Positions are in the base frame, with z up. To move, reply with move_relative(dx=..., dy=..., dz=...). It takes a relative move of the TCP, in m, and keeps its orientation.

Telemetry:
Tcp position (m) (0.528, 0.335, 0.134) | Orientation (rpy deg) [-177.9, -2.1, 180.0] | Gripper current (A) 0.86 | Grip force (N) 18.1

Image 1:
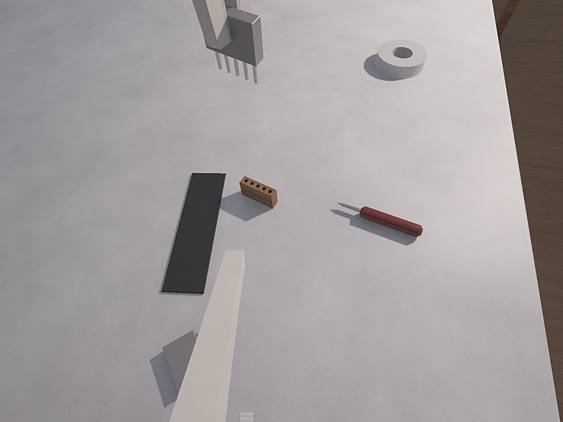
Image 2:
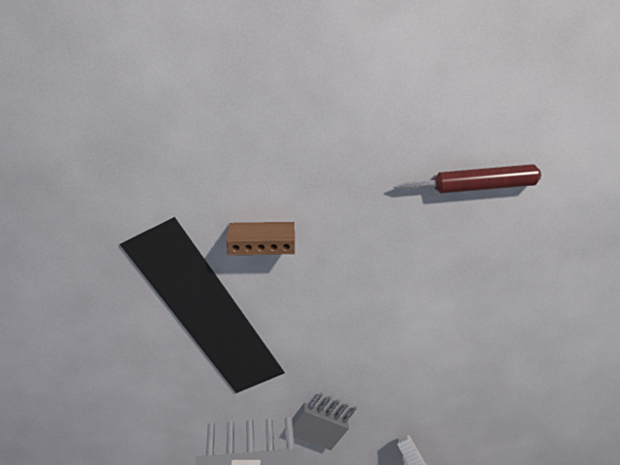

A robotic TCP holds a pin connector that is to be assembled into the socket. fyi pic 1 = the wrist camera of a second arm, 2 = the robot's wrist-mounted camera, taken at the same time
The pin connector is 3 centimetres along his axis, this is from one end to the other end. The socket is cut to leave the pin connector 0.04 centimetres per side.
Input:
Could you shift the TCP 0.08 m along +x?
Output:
move_relative(dx=0.080, dy=0.000, dz=0.000)

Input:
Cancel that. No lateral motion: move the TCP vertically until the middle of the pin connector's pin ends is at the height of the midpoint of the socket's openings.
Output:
move_relative(dx=0.000, dy=0.000, dz=-0.090)
